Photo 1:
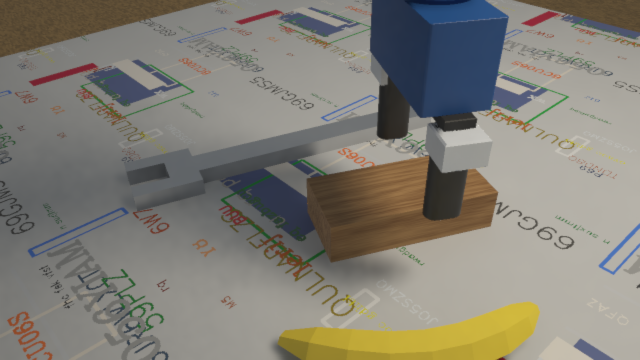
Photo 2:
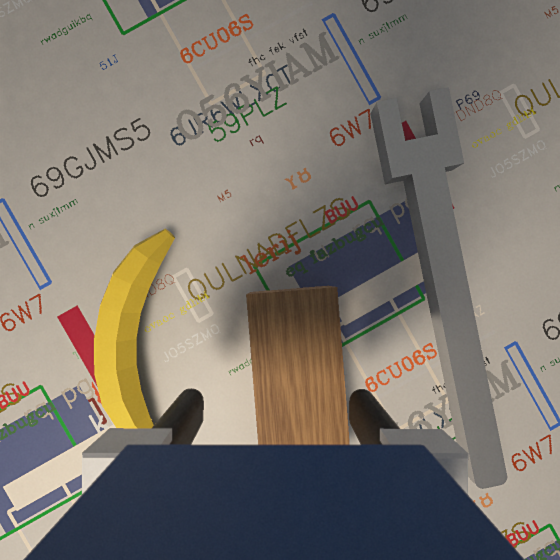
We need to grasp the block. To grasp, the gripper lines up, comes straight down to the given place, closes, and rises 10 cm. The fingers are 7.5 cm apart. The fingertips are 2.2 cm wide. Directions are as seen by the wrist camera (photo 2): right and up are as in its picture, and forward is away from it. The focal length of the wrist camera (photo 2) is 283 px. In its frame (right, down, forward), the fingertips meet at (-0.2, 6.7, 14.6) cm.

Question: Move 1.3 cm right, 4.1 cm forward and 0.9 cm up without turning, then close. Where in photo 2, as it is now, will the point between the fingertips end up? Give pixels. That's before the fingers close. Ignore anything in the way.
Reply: (296, 367)

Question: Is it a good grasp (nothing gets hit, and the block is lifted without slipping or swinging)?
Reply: Yes
